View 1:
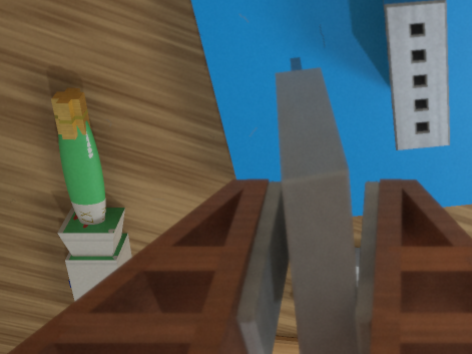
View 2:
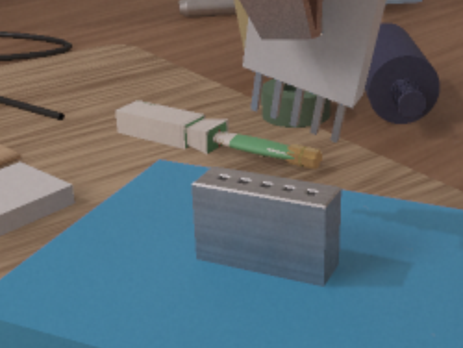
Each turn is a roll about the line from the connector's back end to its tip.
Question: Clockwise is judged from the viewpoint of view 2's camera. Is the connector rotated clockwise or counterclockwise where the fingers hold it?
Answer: counterclockwise
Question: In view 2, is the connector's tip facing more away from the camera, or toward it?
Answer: away
